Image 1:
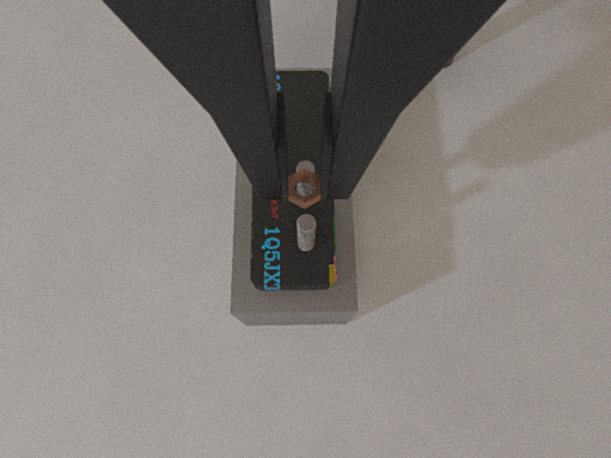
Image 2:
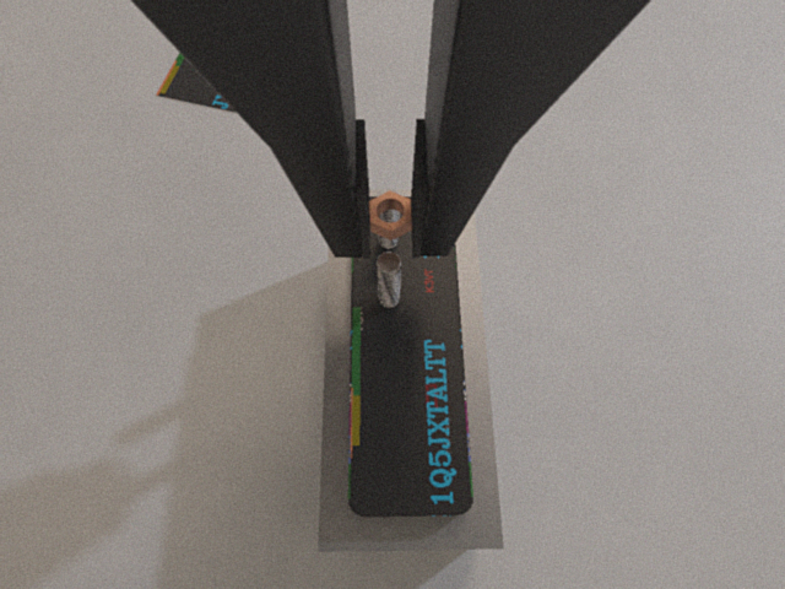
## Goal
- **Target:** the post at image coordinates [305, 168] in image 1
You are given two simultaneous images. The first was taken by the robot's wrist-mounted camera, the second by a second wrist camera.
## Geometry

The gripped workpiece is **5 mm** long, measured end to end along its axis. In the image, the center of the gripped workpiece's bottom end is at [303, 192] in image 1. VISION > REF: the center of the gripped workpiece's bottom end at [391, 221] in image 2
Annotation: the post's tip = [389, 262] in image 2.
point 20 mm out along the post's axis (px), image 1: [305, 135]
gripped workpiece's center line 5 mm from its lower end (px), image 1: [304, 185]
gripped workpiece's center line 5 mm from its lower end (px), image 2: [390, 210]
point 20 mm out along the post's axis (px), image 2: [388, 218]
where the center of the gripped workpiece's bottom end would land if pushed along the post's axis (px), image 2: [391, 227]
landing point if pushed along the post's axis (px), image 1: [303, 195]

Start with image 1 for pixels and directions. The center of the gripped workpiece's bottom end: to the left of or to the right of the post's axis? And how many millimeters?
0 mm

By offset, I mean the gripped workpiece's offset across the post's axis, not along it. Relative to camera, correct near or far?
Far
